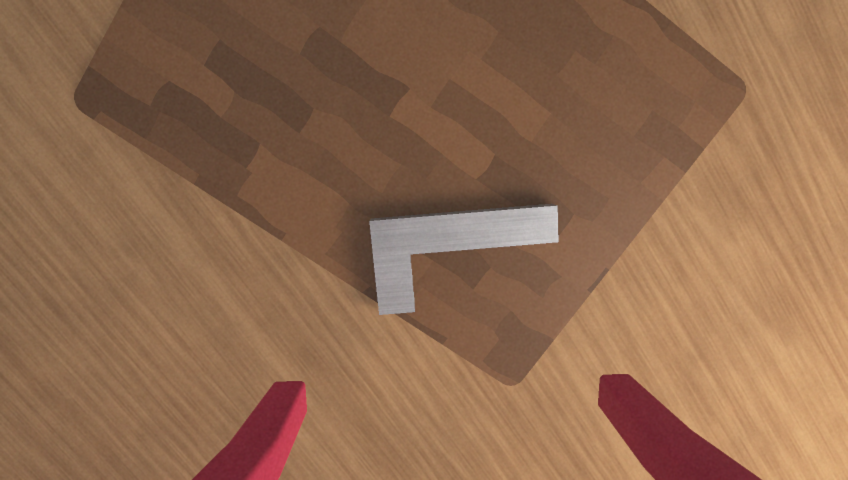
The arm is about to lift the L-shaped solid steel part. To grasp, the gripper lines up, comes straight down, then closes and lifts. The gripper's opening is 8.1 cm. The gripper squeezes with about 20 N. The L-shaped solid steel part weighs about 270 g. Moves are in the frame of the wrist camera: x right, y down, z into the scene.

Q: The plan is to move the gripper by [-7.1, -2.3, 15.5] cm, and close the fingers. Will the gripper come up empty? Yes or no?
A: Yes
